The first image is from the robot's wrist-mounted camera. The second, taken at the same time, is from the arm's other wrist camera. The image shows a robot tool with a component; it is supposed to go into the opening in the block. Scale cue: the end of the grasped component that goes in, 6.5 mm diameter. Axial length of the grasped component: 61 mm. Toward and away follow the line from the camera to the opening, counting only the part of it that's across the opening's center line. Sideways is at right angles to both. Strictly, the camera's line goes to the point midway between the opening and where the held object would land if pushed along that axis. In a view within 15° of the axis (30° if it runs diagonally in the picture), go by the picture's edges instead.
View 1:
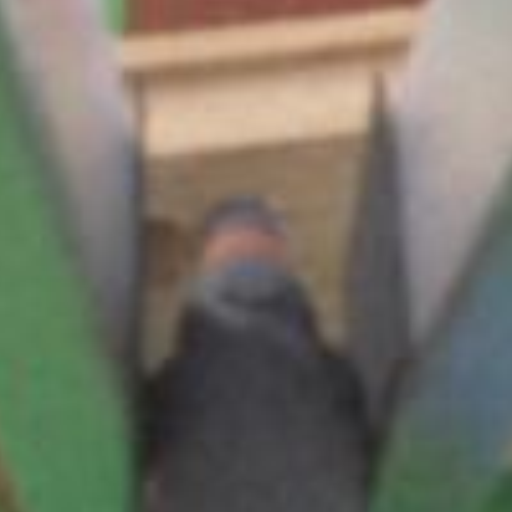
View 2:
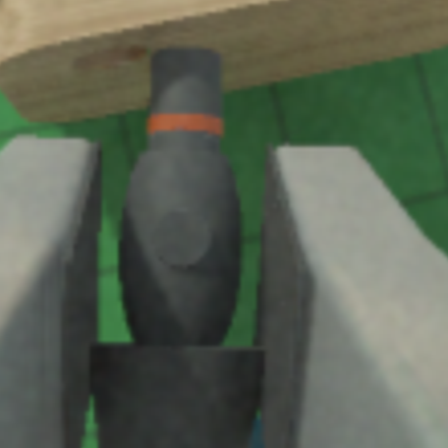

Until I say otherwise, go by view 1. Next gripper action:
Swing the component's back end 12° right and 6° farther from the camera, pivoting on its tip. Shift the component 8 mm left. Then slide it straight in.
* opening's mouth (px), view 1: (148, 258)
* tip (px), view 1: (239, 230)
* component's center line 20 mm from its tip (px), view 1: (250, 372)
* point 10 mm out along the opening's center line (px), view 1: (178, 327)
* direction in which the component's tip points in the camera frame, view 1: [-0.03, -0.63, 0.78]
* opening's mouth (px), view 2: (109, 58)
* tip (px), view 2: (186, 55)
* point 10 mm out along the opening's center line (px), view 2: (129, 161)
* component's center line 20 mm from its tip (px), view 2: (179, 275)
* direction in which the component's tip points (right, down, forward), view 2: [0.04, -0.97, 0.23]
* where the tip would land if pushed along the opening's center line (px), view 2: (182, 36)
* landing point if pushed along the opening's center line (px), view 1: (233, 218)
